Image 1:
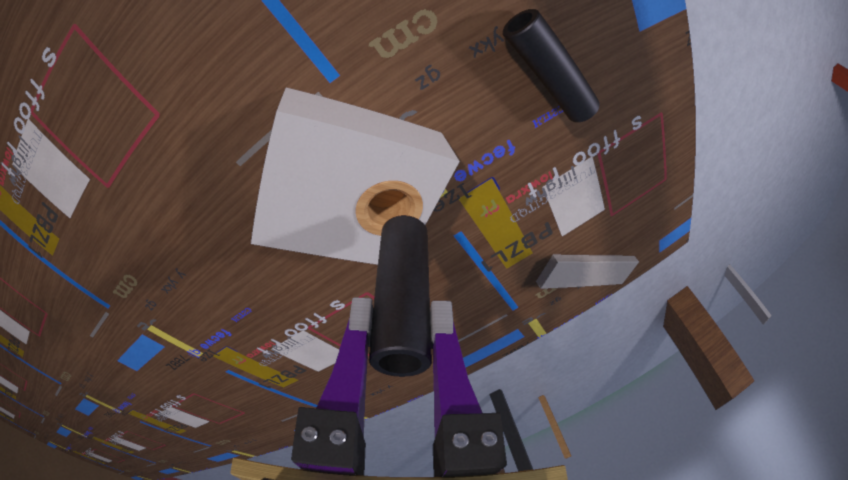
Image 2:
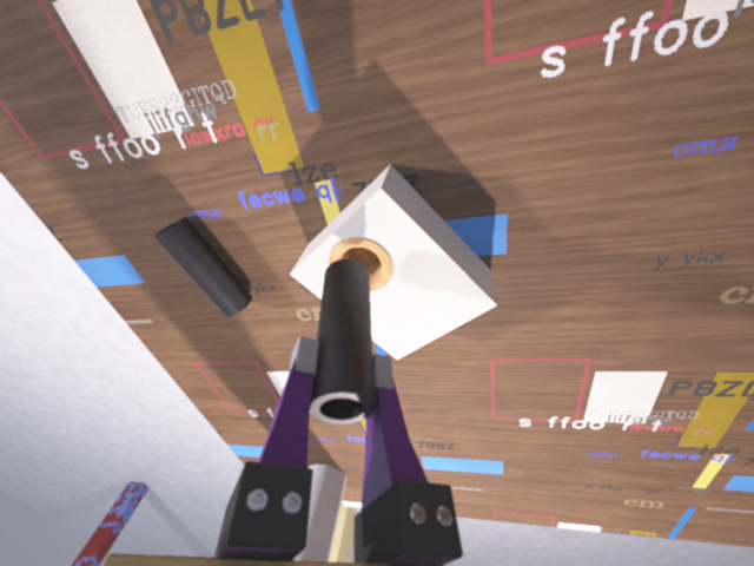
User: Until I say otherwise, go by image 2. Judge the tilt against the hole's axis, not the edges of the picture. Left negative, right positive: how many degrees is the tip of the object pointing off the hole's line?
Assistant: -12°
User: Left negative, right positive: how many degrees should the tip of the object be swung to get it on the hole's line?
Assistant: 12°
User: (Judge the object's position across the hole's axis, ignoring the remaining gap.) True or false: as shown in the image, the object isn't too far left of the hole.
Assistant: False
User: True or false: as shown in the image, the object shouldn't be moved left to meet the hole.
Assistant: True
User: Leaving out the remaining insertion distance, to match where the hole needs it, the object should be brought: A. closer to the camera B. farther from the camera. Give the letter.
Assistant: B
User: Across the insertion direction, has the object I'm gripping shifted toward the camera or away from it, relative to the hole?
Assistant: It has shifted toward the camera.
